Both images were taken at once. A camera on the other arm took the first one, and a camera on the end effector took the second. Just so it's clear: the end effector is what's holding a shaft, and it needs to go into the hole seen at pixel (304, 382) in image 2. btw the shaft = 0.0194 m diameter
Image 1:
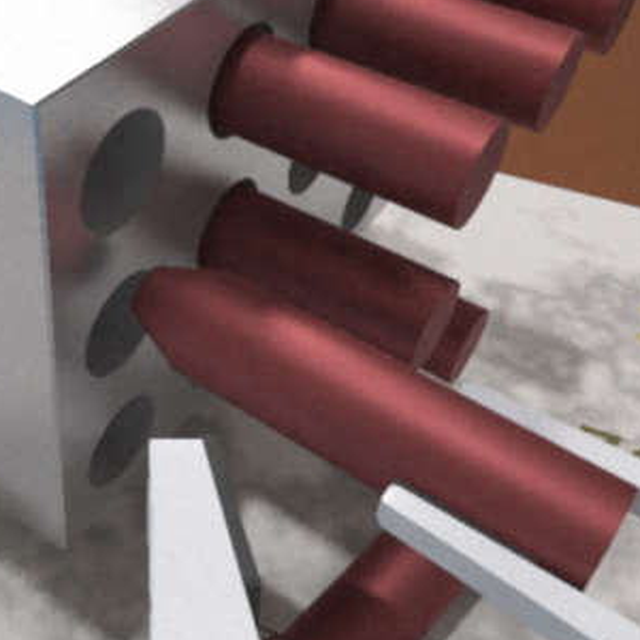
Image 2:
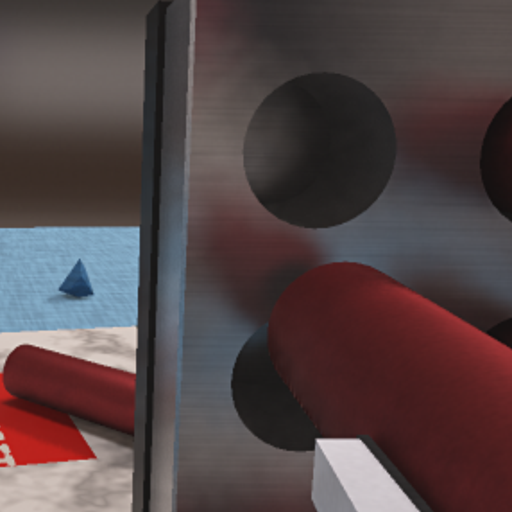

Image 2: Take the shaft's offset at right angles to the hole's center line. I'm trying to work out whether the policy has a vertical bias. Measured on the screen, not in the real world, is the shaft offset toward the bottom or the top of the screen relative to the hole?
Top

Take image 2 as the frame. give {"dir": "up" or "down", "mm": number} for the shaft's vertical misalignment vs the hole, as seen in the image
{"dir": "up", "mm": 12.7}
